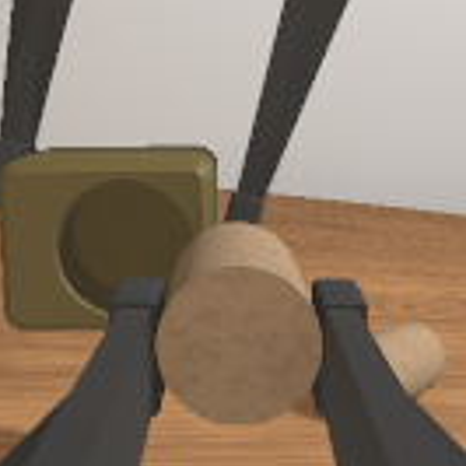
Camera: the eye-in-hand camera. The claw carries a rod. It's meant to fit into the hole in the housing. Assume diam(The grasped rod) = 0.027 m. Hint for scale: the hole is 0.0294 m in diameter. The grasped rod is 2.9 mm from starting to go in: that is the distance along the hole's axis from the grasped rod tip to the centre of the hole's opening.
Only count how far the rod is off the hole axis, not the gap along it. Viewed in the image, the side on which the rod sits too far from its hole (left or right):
Right
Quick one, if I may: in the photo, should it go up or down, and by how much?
Up, 7.1 mm
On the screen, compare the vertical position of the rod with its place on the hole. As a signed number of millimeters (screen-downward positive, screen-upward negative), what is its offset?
+7.1 mm
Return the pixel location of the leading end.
(236, 284)
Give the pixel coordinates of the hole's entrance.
(123, 250)
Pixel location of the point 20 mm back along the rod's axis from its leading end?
(237, 306)
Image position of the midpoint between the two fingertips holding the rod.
(238, 332)
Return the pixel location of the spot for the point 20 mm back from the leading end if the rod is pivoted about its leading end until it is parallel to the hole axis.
(236, 308)
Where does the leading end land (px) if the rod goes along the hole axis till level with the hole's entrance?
(236, 281)
